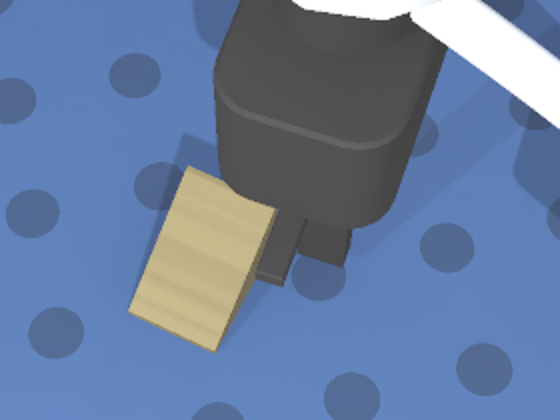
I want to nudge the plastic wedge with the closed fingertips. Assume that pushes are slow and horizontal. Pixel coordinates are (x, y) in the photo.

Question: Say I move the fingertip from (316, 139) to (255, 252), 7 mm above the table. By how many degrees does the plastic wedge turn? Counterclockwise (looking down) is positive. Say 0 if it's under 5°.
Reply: -15
